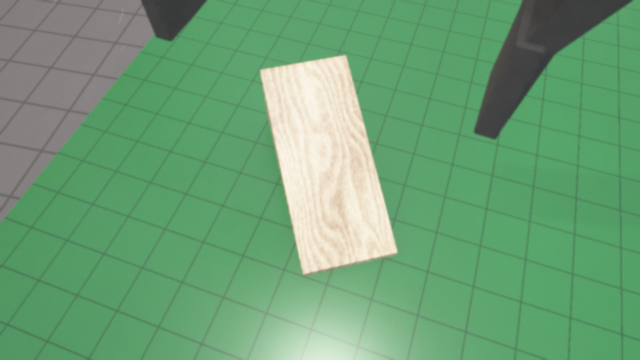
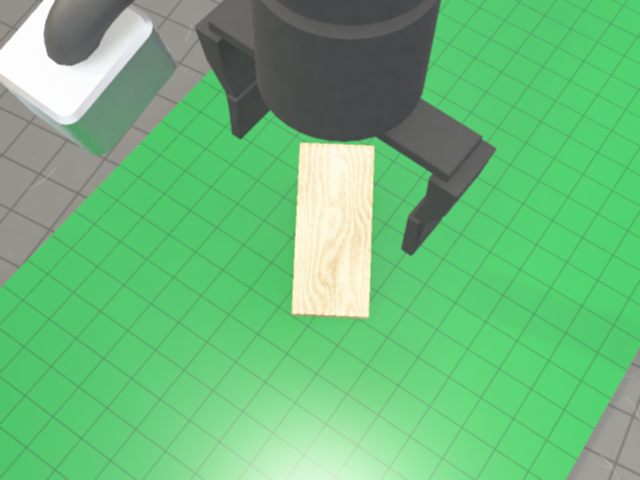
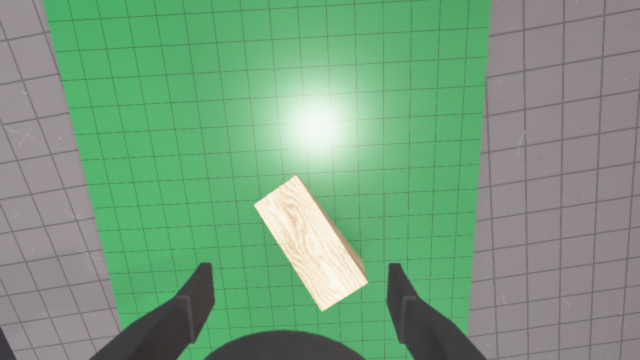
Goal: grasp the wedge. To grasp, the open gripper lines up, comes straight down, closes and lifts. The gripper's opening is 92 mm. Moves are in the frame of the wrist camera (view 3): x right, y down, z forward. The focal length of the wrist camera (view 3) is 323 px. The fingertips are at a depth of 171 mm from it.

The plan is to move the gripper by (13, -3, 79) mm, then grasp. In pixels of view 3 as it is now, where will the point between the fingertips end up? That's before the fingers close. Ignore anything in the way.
(323, 246)

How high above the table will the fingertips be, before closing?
2 mm

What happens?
It's held firmly, and lifts cleanly.
